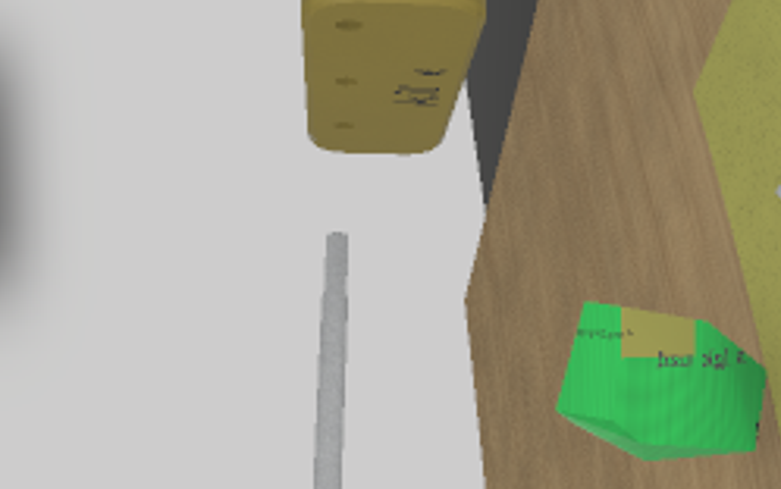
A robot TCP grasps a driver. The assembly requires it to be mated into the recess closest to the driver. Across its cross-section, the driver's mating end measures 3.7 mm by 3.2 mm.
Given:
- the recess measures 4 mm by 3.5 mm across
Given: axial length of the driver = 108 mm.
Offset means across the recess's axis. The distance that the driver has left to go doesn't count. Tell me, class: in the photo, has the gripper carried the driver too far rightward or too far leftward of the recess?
It has carried it too far leftward.

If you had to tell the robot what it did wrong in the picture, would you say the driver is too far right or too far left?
I'd say it's too far left.

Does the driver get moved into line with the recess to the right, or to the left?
right

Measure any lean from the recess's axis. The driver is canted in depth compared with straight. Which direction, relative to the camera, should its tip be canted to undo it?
Toward the camera

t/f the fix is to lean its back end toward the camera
false

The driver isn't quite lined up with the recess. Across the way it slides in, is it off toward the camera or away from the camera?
toward

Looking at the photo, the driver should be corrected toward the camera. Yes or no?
No
